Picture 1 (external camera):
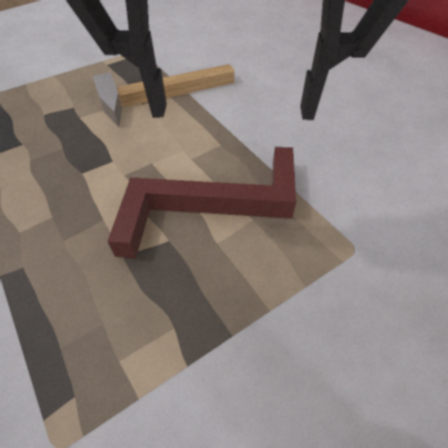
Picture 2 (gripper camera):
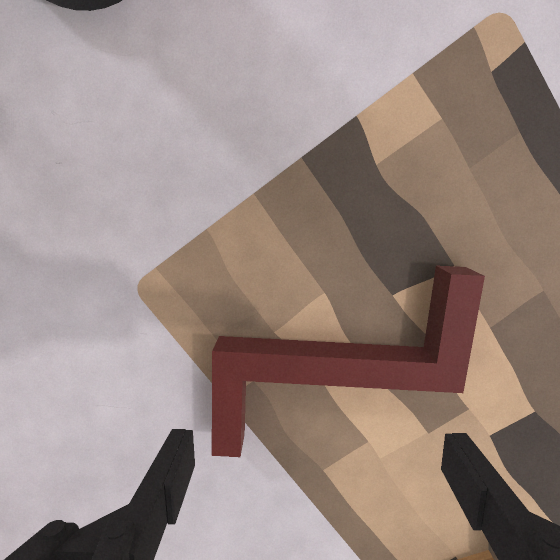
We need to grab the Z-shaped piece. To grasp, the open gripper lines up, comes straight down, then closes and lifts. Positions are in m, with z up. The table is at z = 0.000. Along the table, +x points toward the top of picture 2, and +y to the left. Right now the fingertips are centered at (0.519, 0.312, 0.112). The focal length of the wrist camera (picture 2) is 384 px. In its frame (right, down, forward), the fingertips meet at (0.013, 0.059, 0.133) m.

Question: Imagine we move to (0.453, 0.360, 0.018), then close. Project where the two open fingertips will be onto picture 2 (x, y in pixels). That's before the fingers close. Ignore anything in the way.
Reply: (161, 437) and (297, 439)

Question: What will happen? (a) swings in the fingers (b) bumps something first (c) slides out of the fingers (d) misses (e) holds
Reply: e

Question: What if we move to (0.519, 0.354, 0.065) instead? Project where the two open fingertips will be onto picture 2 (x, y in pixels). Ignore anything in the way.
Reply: (129, 379) and (312, 381)

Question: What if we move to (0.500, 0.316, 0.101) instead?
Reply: (193, 472) and (415, 475)

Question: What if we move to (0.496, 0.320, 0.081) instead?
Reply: (196, 445) and (391, 448)

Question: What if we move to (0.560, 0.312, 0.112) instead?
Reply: (187, 339) and (455, 341)
